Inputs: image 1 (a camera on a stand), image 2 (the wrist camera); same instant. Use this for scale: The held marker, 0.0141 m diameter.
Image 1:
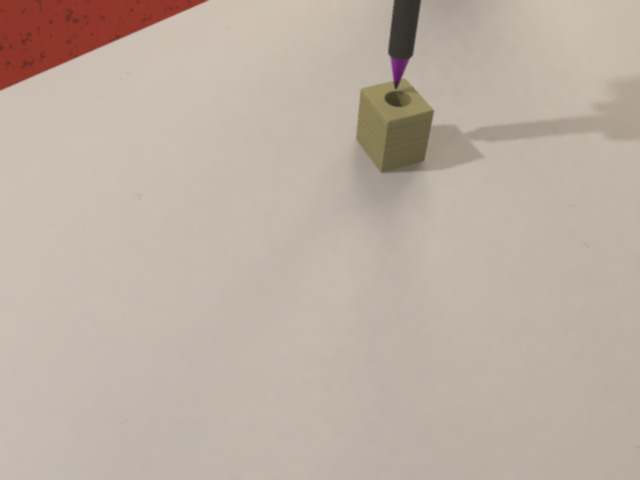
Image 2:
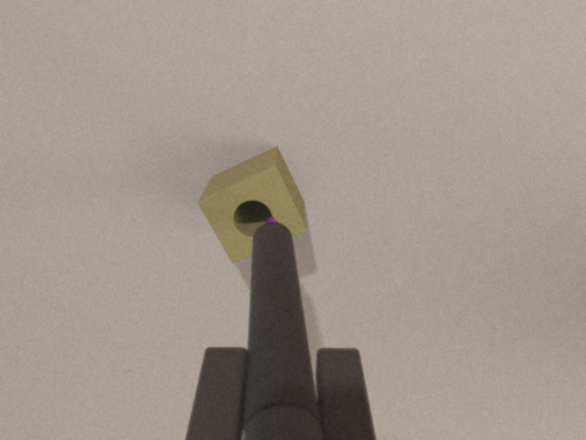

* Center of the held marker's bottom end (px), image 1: (395, 88)
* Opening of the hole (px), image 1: (398, 98)
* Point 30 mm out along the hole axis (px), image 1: (404, 52)
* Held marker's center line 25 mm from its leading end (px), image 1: (401, 49)
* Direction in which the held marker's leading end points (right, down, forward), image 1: [-0.03, 0.71, 0.70]
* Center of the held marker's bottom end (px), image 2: (271, 217)
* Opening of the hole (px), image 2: (252, 218)
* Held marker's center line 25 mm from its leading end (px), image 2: (272, 243)
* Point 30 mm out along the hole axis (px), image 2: (247, 250)
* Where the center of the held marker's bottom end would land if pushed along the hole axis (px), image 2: (271, 216)
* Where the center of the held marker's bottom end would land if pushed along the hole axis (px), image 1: (395, 91)
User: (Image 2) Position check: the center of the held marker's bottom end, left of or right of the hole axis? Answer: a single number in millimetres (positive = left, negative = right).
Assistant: -7
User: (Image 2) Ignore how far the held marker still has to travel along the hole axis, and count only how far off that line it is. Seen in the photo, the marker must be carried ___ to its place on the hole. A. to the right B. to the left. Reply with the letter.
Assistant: B
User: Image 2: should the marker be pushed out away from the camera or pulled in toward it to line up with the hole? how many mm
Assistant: pushed out away from the camera, 2 mm
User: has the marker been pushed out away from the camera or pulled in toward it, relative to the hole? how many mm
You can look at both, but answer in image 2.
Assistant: pulled in toward the camera, 2 mm
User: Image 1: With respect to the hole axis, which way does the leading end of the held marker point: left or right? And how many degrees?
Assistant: 0°
